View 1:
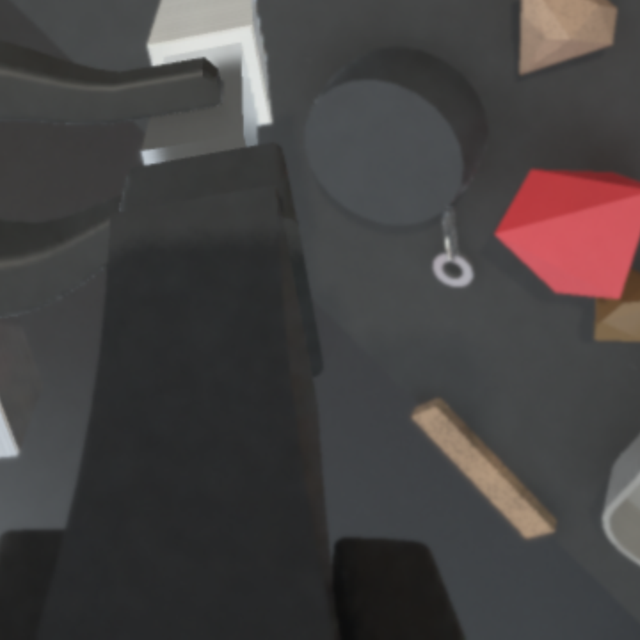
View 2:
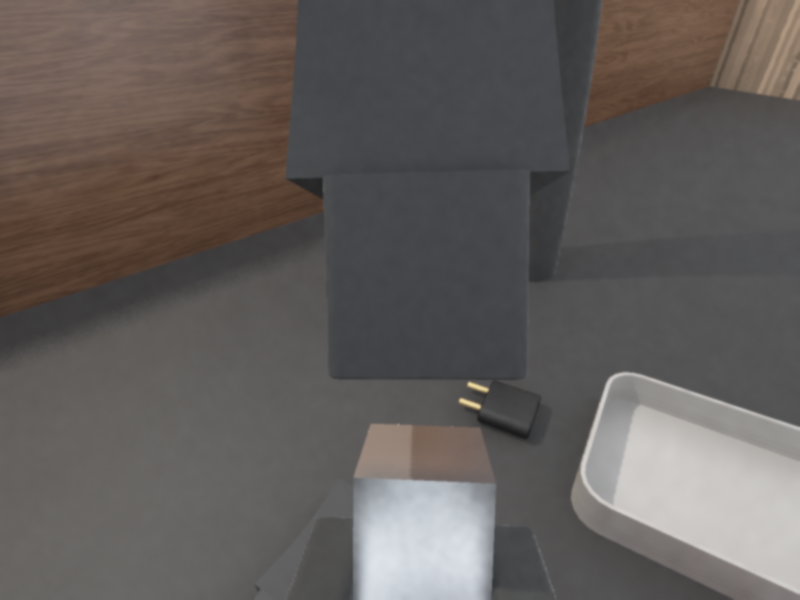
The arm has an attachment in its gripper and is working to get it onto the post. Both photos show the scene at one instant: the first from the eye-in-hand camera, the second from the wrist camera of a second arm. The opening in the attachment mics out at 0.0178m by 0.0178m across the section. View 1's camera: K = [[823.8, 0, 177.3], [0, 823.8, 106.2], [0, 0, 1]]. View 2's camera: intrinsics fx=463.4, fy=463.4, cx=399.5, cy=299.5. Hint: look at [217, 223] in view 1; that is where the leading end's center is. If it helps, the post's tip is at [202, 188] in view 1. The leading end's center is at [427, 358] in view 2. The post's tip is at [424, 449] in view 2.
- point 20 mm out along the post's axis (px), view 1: [197, 254]
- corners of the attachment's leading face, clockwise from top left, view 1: [124, 167], [281, 139], [306, 277], [158, 300]
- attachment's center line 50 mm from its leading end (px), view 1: [220, 476]
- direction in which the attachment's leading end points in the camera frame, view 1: [0.04, -0.35, 0.94]
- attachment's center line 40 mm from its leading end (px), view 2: [424, 61]
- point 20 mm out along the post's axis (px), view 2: [427, 304]
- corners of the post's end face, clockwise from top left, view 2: [370, 423], [480, 427], [496, 483], [353, 477]
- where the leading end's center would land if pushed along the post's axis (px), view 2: [425, 441]
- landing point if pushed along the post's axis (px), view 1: [218, 186]
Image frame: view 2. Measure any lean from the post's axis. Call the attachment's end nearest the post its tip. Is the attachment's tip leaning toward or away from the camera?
It's leaning toward the camera.
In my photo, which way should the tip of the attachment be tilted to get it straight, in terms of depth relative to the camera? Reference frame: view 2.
Away from the camera
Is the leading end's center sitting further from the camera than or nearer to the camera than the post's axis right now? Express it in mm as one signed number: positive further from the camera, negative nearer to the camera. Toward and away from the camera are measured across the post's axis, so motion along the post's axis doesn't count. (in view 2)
2.7
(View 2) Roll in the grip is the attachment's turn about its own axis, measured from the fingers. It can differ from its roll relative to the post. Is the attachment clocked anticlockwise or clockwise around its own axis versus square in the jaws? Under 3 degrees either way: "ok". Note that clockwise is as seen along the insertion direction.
anticlockwise
